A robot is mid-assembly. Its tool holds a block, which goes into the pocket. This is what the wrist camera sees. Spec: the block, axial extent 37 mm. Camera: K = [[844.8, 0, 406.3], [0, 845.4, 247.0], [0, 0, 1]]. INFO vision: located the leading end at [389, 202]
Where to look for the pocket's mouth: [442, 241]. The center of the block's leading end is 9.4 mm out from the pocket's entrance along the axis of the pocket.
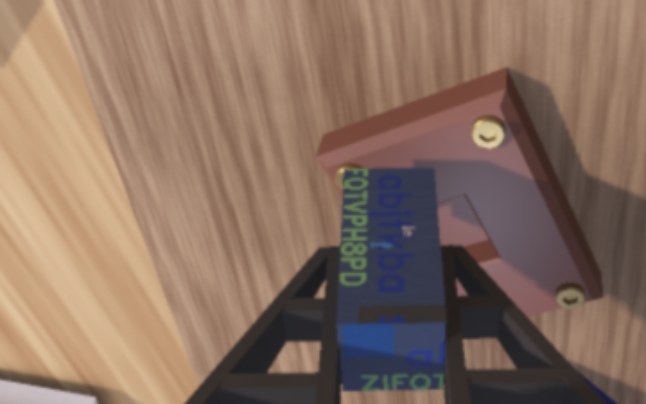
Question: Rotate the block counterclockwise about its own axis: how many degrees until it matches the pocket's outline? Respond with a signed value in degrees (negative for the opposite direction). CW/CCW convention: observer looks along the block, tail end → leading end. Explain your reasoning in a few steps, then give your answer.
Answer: Across its leading end, its midline runs from [346, 202] to [433, 201]
Matched to the pocket, that would run from [351, 217] to [429, 186]
So it's rolled about 27° clockwise
Answer: 27
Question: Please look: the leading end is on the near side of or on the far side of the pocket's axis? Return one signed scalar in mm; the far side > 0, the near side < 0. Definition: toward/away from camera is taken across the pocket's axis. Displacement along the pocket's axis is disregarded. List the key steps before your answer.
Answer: Leading end at [389, 202], pocket at [442, 241]
Gap along the axis ≈ 9.4 mm
Pushed straight in, it lands at [396, 171]
Its miss has a component of 61.4 px to the near side
Scale that way ≈ 3.94 px/mm
Offset = 61.4 / 3.94 = 15.6 mm
Answer: -15.6
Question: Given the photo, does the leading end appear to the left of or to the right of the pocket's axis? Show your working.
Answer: Leading end at [389, 202], pocket at [442, 241]
Gap along the axis ≈ 9.4 mm
Pushed straight in, it lands at [396, 171]
Its miss has a component of 56.7 px left
Scale that way ≈ 5.09 px/mm
Offset = 56.7 / 5.09 = 11.1 mm
Answer: Left
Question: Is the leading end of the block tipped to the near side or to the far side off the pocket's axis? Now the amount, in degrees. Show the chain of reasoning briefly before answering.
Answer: If it were straight, the block would be seen about 39° from end-on
It's seen about 40° from end-on
Its tail end leans 40 - 39 = 1° to the far side, so its leading end points to the near side
Answer: 1° to the near side
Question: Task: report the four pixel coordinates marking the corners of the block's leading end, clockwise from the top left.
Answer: [344, 168], [434, 166], [432, 233], [348, 234]
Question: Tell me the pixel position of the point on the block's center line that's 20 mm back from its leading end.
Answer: [391, 280]
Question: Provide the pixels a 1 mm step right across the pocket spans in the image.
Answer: 4.9
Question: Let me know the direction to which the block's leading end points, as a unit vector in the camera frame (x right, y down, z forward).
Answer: [-0.02, -0.69, 0.73]
